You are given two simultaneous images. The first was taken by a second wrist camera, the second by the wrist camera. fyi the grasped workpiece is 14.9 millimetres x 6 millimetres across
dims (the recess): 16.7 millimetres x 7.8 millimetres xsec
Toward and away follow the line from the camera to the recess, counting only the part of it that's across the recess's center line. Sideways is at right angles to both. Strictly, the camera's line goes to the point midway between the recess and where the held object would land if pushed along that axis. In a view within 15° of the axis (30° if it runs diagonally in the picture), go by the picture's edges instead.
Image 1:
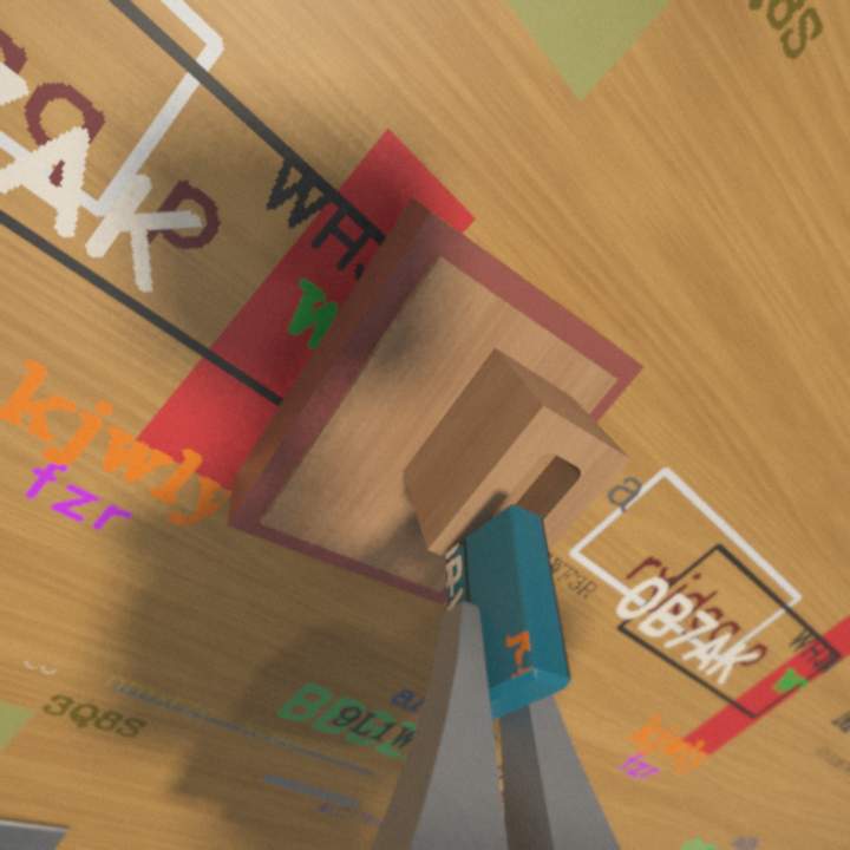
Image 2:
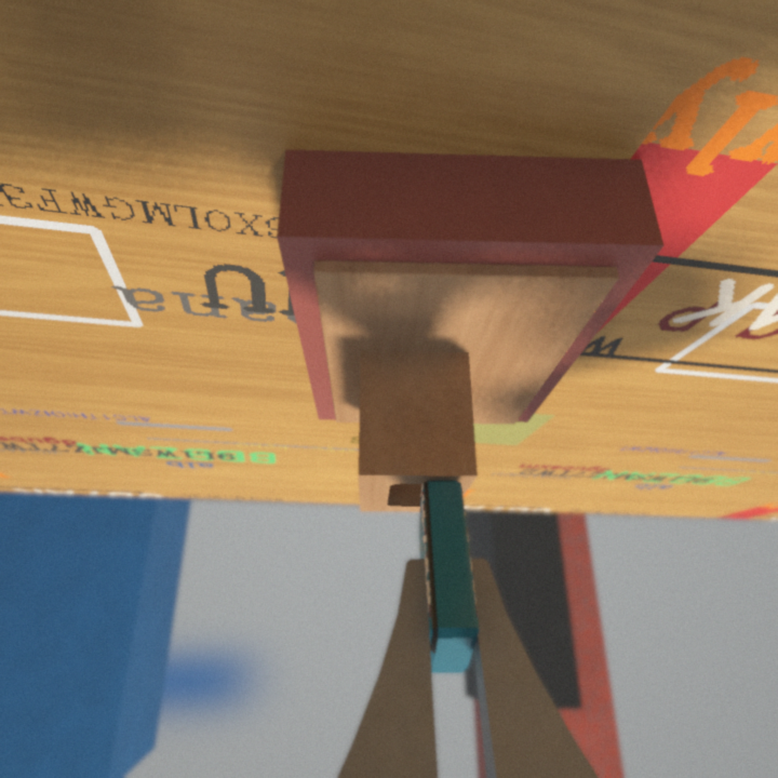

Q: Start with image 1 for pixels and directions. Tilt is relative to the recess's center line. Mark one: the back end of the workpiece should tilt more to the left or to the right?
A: right
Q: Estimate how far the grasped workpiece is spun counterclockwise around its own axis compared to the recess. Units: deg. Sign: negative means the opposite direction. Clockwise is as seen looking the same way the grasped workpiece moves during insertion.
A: 2.2
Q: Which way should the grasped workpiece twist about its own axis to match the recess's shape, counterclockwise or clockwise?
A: clockwise
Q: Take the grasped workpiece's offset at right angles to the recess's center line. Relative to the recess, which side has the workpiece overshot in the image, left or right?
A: Left
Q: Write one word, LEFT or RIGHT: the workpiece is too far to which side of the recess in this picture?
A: LEFT
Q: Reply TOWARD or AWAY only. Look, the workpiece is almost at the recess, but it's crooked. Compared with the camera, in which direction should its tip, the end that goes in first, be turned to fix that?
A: AWAY
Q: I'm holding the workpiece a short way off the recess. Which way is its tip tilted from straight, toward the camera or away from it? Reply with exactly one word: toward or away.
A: toward
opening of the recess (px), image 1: (529, 504)
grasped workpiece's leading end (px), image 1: (492, 532)
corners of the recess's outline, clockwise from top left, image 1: (546, 449), (585, 471), (513, 554), (473, 537)
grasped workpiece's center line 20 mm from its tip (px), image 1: (506, 678)
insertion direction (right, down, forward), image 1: [-0.21, -0.48, 0.85]
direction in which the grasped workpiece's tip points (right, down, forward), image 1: [-0.01, -0.72, 0.70]
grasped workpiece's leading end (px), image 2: (438, 503)
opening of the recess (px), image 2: (411, 496)
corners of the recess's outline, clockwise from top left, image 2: (390, 483), (440, 484), (429, 506), (386, 506)
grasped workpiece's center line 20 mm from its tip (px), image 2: (449, 635)
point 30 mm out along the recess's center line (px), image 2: (415, 700)
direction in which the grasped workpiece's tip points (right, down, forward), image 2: [-0.01, -0.72, 0.70]
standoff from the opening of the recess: 2.4 mm
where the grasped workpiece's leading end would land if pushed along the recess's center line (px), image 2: (438, 488)
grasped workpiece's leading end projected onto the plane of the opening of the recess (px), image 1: (486, 521)
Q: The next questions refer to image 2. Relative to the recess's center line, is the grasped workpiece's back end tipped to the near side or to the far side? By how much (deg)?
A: near side, 19.9 deg
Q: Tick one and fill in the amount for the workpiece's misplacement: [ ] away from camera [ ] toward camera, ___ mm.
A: Toward camera, 4.8 mm
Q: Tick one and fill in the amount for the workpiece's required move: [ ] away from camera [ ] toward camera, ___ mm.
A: Away from camera, 4.8 mm
